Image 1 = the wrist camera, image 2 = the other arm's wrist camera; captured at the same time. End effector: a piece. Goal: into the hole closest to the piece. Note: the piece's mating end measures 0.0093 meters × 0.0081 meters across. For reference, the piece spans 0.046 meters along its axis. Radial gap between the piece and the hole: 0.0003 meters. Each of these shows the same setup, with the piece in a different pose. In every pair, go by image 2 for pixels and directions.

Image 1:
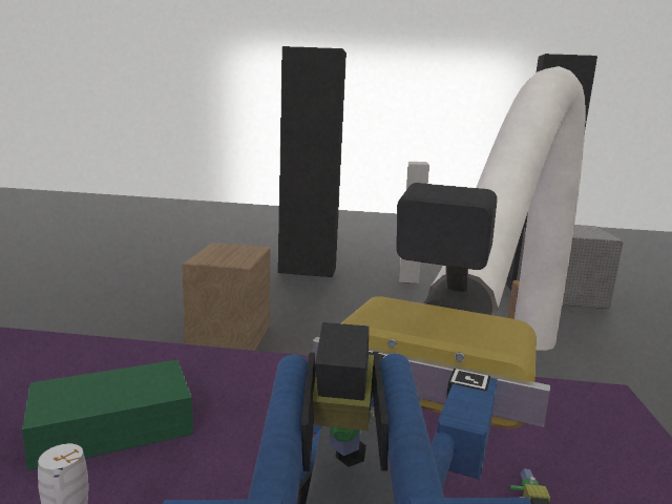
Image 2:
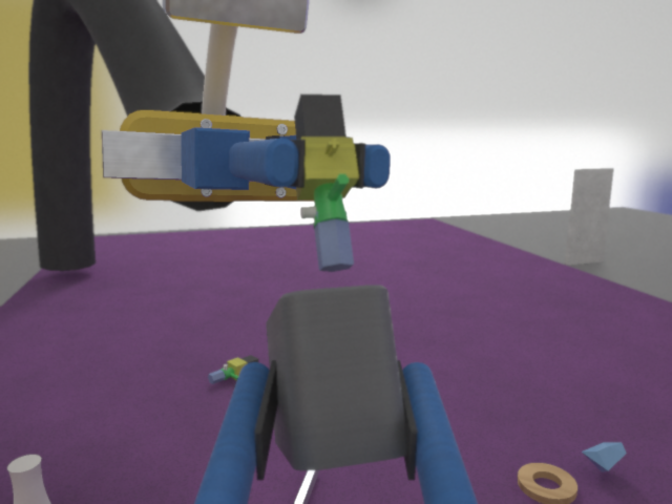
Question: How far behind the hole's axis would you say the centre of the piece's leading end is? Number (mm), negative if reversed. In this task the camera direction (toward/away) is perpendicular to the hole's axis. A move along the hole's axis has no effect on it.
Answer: 1.4
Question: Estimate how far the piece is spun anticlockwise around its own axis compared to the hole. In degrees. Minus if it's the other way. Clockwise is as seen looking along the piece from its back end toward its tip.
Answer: 2.5

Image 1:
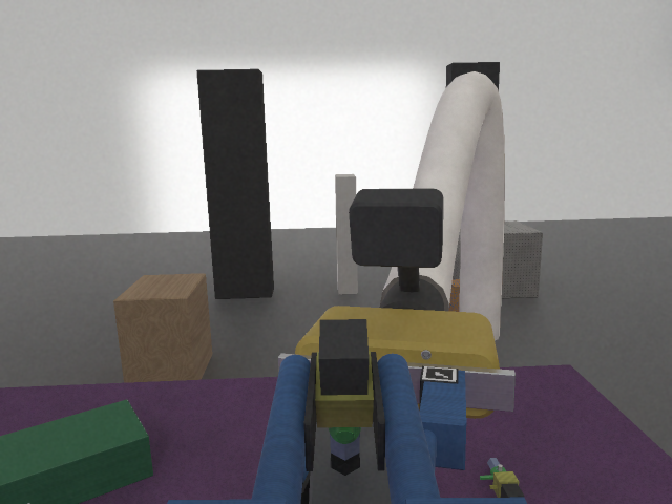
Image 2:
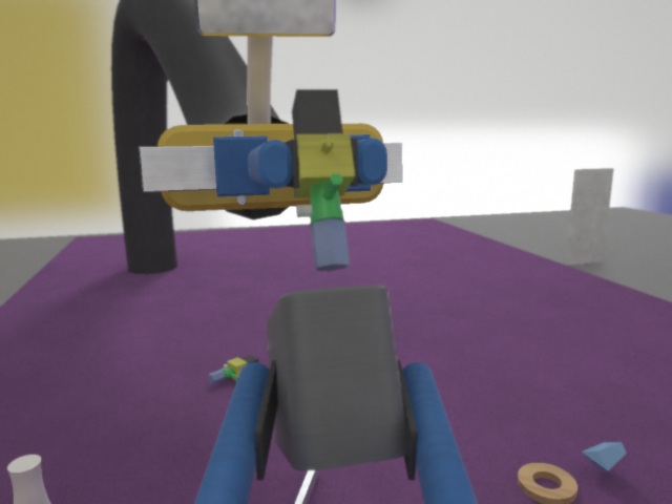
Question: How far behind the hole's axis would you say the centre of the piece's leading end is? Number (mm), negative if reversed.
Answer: 0.0
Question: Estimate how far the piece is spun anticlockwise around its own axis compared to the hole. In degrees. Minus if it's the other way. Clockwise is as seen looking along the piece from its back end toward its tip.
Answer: 0.0

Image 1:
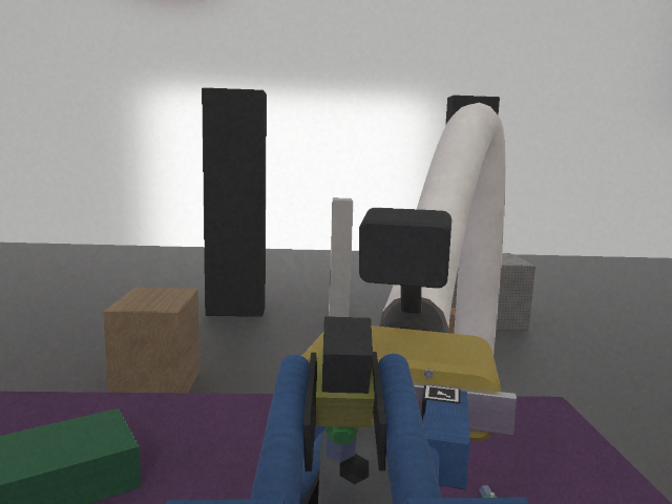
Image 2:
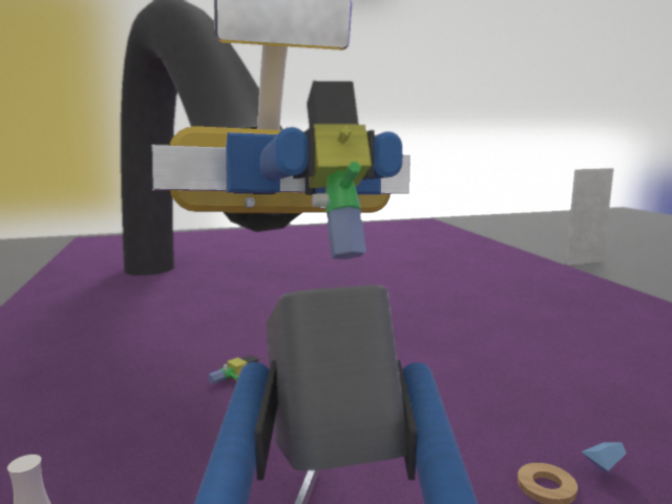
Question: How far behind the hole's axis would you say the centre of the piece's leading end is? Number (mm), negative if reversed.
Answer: 1.2
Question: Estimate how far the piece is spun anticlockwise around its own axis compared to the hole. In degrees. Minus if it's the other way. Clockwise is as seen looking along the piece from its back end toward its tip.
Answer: 0.7
